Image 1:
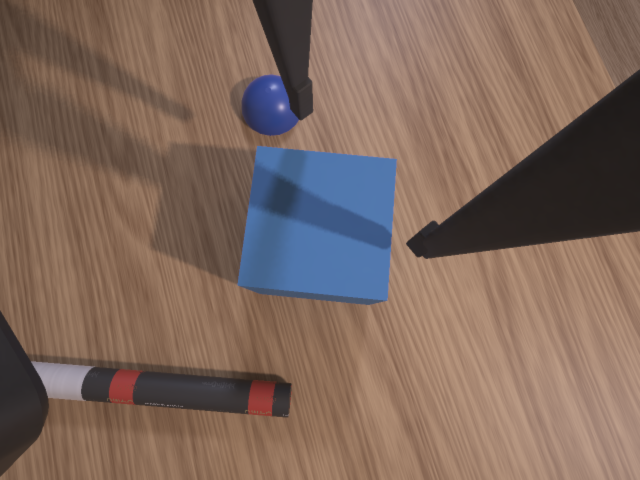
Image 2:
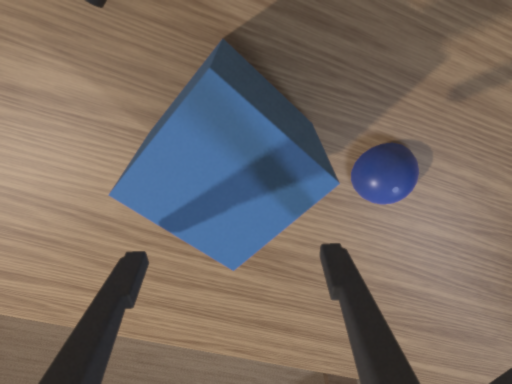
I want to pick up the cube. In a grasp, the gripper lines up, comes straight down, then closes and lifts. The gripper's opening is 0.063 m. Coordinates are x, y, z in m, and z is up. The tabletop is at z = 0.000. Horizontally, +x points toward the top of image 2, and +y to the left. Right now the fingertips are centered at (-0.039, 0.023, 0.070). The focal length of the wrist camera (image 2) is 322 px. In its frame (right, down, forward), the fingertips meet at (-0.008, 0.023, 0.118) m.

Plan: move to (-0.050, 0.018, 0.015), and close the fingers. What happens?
It slips out as the fingers close.

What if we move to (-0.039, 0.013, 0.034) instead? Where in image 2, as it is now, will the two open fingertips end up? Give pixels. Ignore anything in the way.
(190, 200) and (326, 195)

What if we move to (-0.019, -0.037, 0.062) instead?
(314, 198) and (489, 191)

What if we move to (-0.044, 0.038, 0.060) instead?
(120, 248) and (277, 241)

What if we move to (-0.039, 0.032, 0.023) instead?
(154, 188) and (283, 183)

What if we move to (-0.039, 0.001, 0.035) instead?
(215, 201) and (352, 195)

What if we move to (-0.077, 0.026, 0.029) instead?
(176, 254) and (293, 249)

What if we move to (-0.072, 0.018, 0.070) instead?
(174, 314) and (322, 308)
